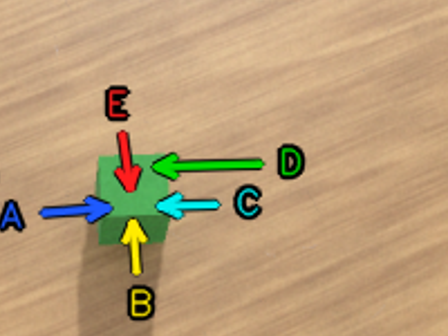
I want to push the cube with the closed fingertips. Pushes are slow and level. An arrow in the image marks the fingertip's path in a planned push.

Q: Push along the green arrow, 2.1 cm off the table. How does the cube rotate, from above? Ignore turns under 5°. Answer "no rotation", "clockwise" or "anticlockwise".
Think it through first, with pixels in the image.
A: The push goes from [259, 164] to [156, 166].
In the image, it goes mostly left.
The center of mass is at [131, 200]. Projected to the push's height, it's at [133, 190].
The push's line passes above the center of mass.
Pushing left, above the center of mass, turns it counterclockwise.
Answer: anticlockwise
